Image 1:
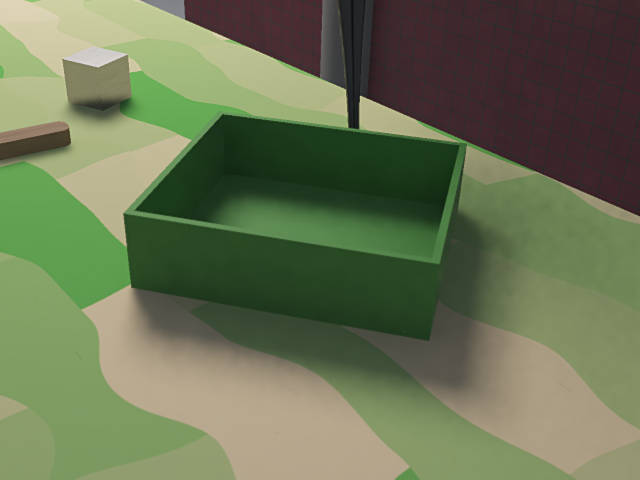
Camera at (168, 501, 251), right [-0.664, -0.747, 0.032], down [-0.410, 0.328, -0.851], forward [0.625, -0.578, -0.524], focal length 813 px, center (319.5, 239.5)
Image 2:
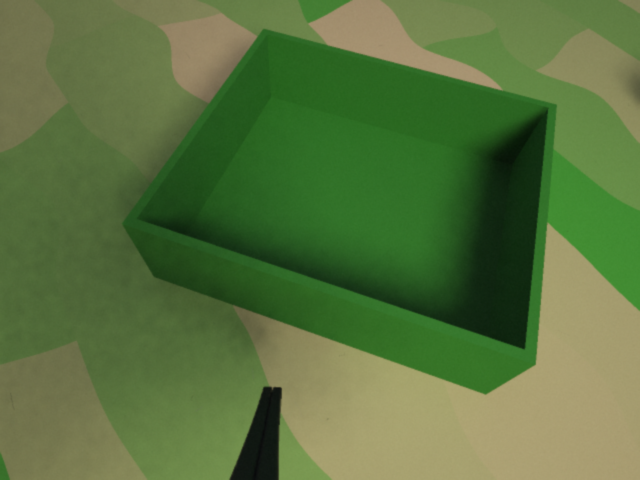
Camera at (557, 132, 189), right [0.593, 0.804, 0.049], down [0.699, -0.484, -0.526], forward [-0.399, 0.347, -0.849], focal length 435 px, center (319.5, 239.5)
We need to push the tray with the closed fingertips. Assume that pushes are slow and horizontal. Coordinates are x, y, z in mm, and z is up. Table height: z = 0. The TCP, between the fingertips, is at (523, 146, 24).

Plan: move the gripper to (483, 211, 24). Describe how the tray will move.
It slides along with almost no turn.

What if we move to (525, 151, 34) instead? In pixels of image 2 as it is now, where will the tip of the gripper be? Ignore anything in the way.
(286, 383)

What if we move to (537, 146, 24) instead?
(295, 427)

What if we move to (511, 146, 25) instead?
(254, 365)

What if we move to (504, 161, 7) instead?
(280, 341)

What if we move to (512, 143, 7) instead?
(253, 384)

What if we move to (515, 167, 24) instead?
(306, 343)
